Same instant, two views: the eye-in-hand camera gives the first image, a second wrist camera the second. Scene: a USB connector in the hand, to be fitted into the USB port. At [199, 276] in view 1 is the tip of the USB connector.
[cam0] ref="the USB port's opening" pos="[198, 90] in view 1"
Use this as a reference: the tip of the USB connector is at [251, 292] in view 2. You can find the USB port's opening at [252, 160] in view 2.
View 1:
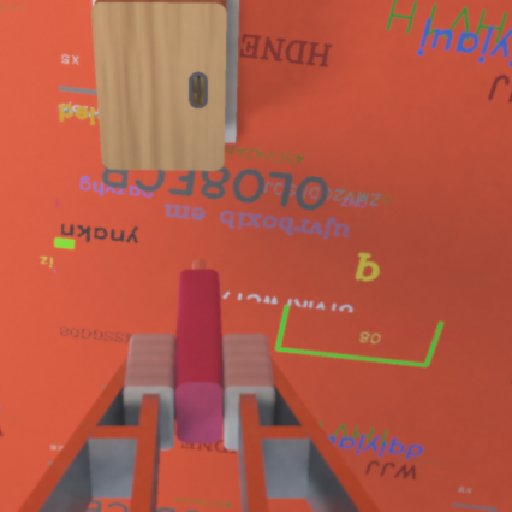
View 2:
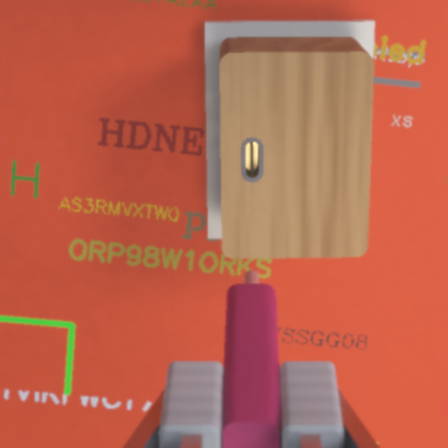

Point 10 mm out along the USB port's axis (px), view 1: [197, 105]
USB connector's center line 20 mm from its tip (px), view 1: [199, 336]
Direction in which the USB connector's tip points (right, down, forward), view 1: [0.00, -0.40, 0.92]
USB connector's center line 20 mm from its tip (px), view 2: [251, 365]
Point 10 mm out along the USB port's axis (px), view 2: [253, 171]
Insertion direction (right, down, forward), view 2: [-0.03, -0.28, 0.96]
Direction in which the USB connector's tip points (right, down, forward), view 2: [0.00, -0.40, 0.92]
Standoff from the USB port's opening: 83.8 mm
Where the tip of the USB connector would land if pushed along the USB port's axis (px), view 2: [240, 155]
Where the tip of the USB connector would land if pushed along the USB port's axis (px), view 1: [208, 94]
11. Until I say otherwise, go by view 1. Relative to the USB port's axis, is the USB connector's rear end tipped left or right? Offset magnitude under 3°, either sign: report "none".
none
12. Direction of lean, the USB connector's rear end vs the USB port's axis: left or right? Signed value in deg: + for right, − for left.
1
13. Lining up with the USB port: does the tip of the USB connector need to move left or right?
Left
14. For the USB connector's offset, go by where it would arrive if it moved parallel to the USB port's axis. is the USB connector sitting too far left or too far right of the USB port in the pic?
too far right
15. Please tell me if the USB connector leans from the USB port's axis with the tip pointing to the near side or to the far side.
Far side
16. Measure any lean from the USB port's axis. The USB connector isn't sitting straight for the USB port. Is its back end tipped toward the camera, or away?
Toward
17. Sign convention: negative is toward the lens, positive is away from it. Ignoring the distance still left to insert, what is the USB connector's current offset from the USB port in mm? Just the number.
1.0
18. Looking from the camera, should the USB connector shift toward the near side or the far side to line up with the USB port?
Near side
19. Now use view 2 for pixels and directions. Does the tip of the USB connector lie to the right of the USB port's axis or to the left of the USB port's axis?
Left
